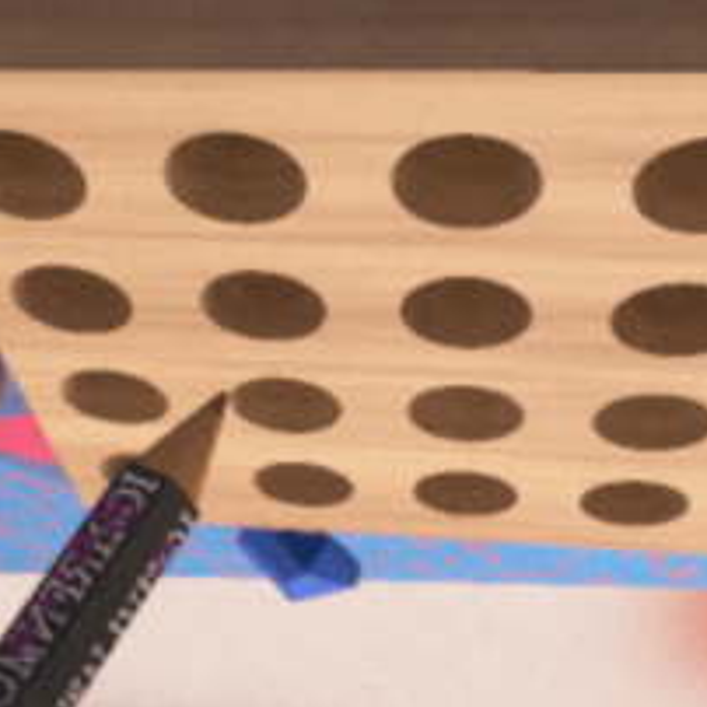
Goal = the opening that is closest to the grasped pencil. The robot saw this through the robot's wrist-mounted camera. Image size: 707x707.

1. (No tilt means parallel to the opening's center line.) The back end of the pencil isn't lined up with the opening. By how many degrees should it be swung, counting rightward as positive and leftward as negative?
+21°
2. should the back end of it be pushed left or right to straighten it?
right
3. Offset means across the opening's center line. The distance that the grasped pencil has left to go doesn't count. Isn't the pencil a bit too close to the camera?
Yes
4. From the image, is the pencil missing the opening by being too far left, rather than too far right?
No
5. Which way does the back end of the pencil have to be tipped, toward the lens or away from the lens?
Away from the lens
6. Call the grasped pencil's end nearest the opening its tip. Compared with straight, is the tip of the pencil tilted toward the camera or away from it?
The tip is tilted 5° away from the camera.
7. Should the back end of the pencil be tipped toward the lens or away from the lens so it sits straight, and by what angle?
Away from the lens, 5°
